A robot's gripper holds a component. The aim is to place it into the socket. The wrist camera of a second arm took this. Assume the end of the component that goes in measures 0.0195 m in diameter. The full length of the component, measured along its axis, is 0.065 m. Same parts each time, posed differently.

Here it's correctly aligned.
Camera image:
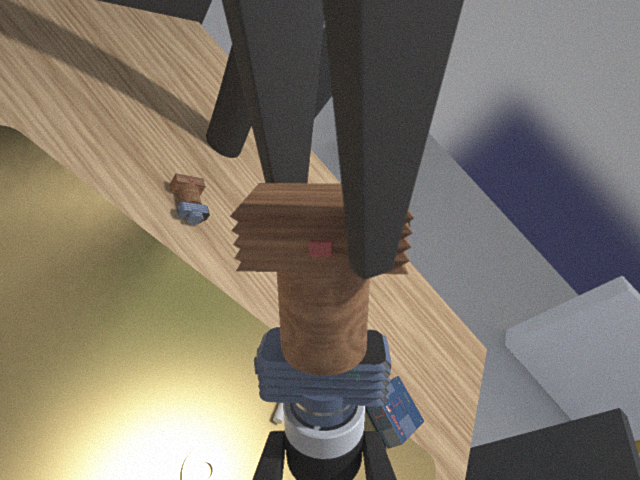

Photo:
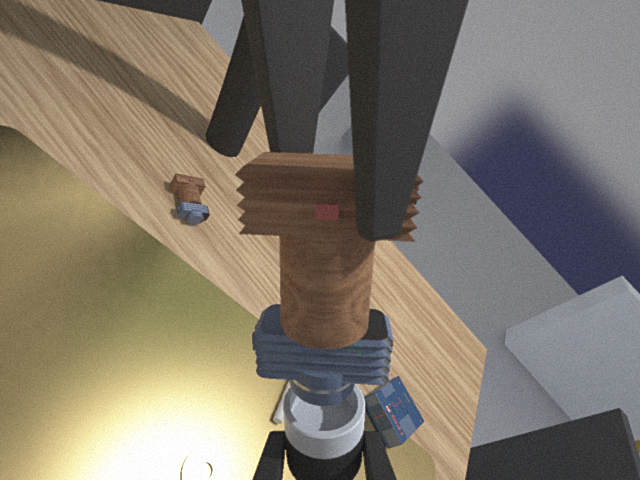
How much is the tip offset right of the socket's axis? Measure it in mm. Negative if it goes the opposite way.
-0.5
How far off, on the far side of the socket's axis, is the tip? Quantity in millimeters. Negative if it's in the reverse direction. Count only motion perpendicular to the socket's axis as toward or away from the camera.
0.2
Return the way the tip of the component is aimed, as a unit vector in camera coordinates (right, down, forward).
[-0.03, 0.93, 0.37]

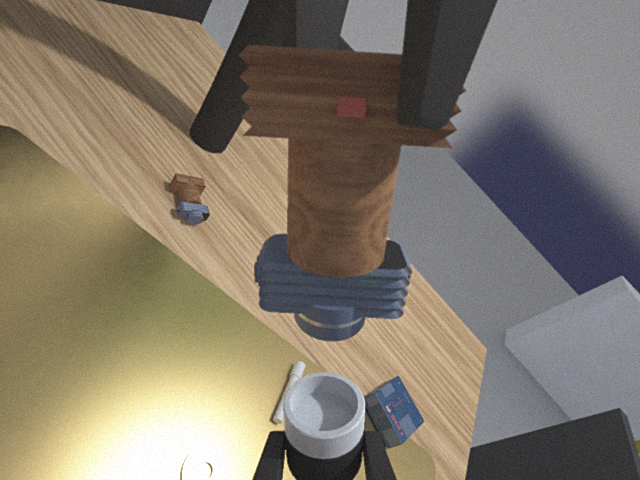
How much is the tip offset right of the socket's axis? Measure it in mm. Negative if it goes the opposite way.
1.6
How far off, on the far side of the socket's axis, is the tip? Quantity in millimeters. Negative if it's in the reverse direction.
0.9
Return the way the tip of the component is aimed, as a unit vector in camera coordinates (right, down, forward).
[-0.05, 0.88, 0.46]

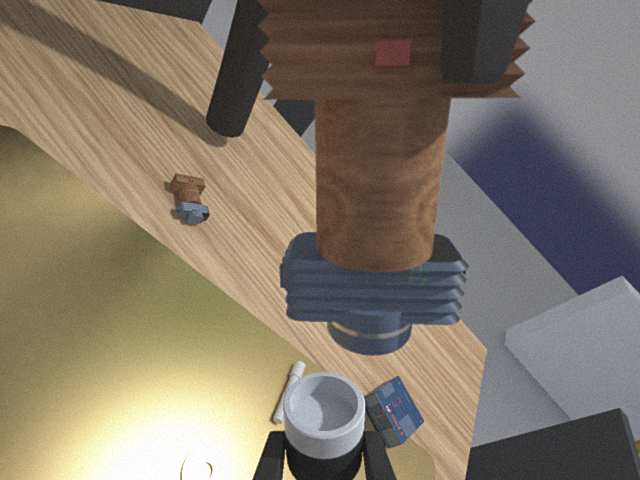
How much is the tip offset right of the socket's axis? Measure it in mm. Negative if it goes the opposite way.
11.3
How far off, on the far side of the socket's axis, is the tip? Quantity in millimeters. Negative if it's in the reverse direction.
-11.6
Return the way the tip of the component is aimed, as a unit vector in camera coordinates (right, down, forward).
[0.01, 0.92, 0.39]

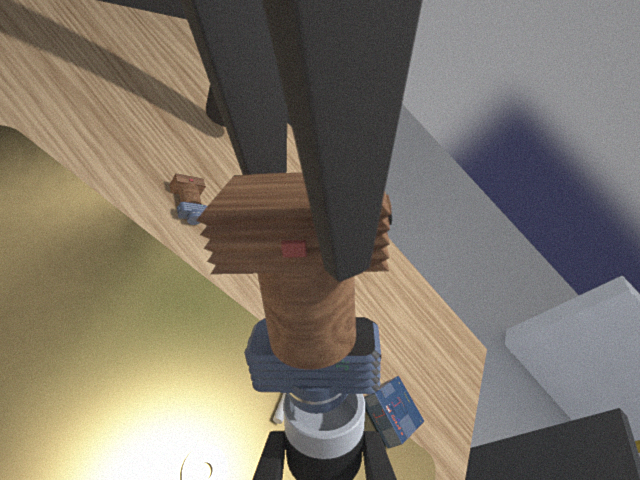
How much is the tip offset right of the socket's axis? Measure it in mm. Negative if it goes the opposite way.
-1.7
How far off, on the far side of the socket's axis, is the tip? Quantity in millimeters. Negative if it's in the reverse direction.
2.5
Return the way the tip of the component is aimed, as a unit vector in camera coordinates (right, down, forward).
[0.07, 0.87, 0.48]

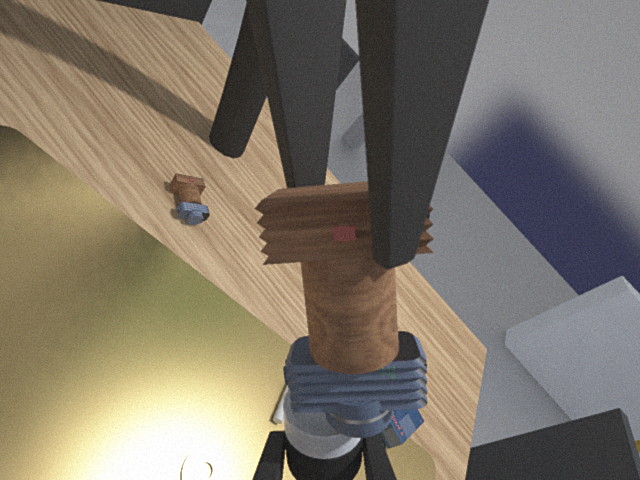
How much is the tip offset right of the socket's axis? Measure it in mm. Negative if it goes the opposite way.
10.5
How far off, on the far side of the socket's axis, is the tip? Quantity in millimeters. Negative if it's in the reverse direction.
-5.2
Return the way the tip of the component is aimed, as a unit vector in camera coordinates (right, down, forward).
[0.09, 0.97, 0.25]

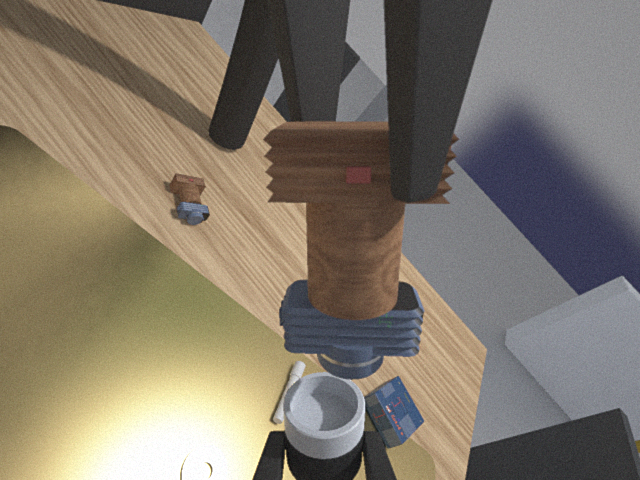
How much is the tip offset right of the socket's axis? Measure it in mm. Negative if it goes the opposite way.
7.6
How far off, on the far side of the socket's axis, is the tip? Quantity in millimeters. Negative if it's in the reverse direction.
2.4
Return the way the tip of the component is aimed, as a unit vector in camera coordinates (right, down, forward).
[0.01, 0.92, 0.39]

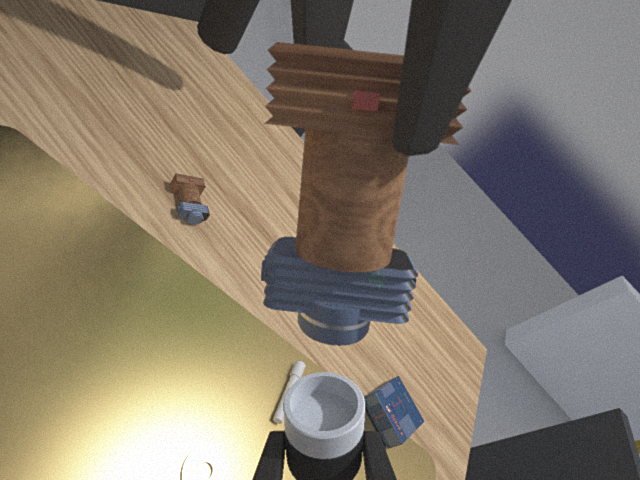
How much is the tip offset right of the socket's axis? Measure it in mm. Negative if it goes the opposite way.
2.5
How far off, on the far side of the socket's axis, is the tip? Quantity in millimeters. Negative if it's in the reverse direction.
-1.1
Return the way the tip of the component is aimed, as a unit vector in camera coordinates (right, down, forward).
[-0.10, 0.94, 0.33]
